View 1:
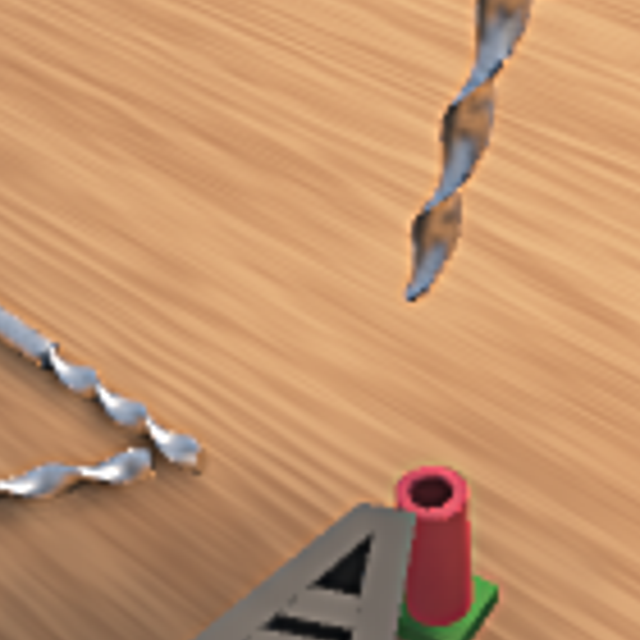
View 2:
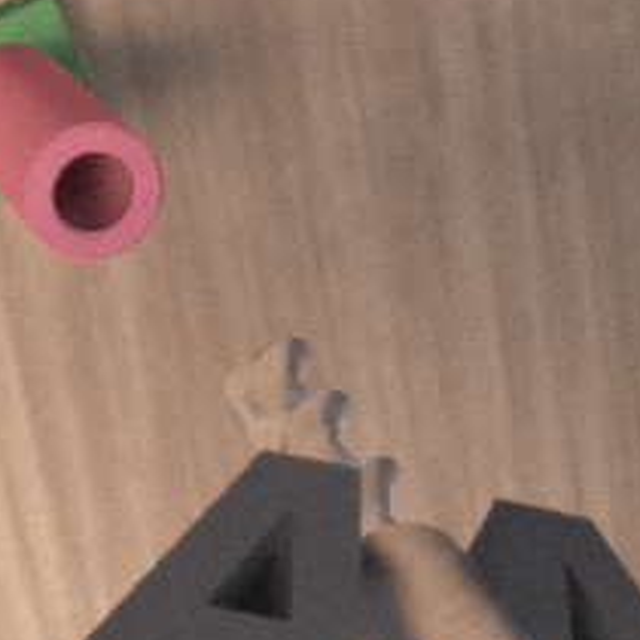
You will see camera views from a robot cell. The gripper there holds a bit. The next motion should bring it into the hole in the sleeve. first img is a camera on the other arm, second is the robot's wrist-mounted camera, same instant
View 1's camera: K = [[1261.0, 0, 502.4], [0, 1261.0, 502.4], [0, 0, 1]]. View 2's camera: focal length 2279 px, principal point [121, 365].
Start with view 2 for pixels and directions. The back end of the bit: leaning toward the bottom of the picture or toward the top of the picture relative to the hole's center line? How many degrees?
Up, 10.1 deg
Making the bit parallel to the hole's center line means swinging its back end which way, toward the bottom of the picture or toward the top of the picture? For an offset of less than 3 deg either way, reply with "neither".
Down
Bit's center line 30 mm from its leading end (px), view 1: [484, 66]
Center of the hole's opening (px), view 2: [95, 193]
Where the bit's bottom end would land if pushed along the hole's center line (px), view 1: [431, 490]
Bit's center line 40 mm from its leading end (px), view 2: [392, 570]
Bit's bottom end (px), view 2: [268, 371]
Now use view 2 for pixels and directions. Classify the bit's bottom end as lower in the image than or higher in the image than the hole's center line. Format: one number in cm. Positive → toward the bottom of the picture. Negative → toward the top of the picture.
0.00
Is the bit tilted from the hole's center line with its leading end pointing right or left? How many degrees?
Right, 13.0 deg
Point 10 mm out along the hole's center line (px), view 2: [137, 236]
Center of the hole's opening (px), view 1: [431, 490]
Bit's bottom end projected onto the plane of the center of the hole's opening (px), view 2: [94, 194]
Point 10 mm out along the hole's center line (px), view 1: [427, 441]
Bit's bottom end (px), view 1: [417, 289]
